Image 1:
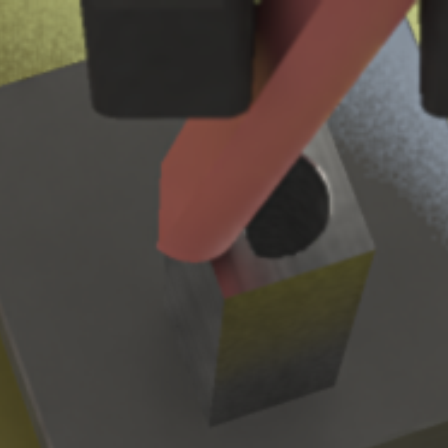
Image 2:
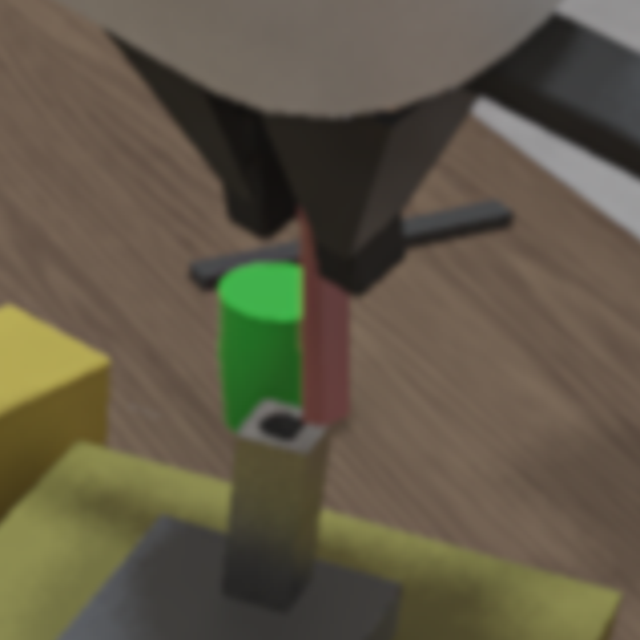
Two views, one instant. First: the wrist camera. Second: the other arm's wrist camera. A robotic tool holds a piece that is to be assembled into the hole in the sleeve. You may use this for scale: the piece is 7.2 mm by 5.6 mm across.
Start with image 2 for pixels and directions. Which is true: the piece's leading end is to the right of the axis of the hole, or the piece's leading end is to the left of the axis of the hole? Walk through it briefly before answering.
Leading end at (326, 418), hole at (285, 426)
Gap along the axis ≈ 3.0 mm
Pushed straight in, it lands at (324, 436)
Its miss has a component of 40.2 px to the right
Scale that way ≈ 6.82 px/mm
Offset = 40.2 / 6.82 = 5.9 mm
=> right

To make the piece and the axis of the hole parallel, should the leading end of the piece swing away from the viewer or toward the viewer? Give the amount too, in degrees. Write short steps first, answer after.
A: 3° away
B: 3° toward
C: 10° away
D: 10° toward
If it were straight, the piece would be seen about 60° from end-on
It's seen about 70° from end-on
Its upper end leans 70 - 60 = 10° away from the viewer, so its leading end points toward the viewer
=> C

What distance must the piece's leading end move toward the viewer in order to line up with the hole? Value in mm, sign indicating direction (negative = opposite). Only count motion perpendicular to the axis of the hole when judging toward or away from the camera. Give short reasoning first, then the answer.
Image 2: leading end at (326, 418), hole at (285, 426)
Image 1: leading end at (188, 211), hole at (272, 201)
Let g be the gap along the axis, d the offset away from image 2's camera, and s the offset to the right in image 2
s ≈ 5.9 mm
In image 2 it looks 1.6 mm out along the axis: 0.86 g + 0.51 d - 0.01 s = 1.6
In image 1 it looks -1.5 mm out along the axis: 0.41 g - 0.62 d - 0.67 s = -1.5
Solving: g = 3.1 mm, d = -1.9 mm
=> -1.9

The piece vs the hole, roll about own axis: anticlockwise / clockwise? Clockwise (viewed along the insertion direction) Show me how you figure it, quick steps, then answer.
Across its leading end, its midline runs from (312, 414) to (341, 422)
Matched to the hole, that would run from (308, 417) to (345, 420)
So it's rolled about 21° clockwise
=> clockwise

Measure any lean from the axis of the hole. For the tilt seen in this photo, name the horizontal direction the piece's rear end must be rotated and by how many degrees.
Right, 7°
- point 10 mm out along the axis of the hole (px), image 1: (283, 136)
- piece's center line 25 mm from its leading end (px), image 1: (293, 54)
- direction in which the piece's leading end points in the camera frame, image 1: [-0.26, 0.11, 0.96]
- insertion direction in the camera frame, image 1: [-0.05, 0.18, 0.98]
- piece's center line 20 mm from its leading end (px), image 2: (325, 283)
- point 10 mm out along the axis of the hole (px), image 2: (292, 365)
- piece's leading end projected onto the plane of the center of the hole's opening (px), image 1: (187, 229)
